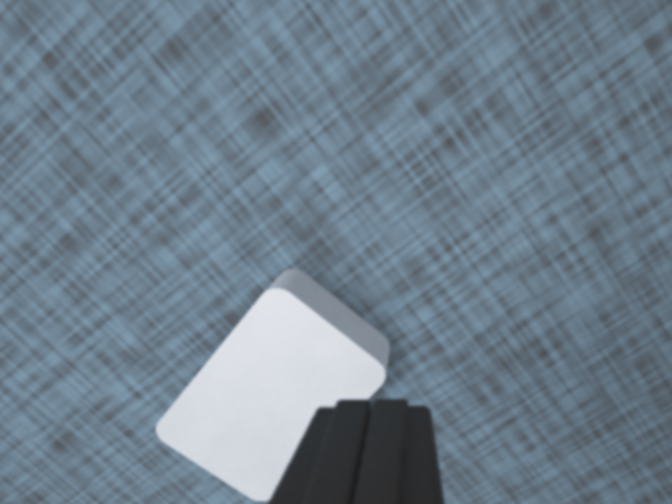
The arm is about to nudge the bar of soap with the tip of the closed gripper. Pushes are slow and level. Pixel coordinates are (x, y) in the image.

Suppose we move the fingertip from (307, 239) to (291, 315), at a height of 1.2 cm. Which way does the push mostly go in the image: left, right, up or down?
down

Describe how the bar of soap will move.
It slides along with almost no turn.
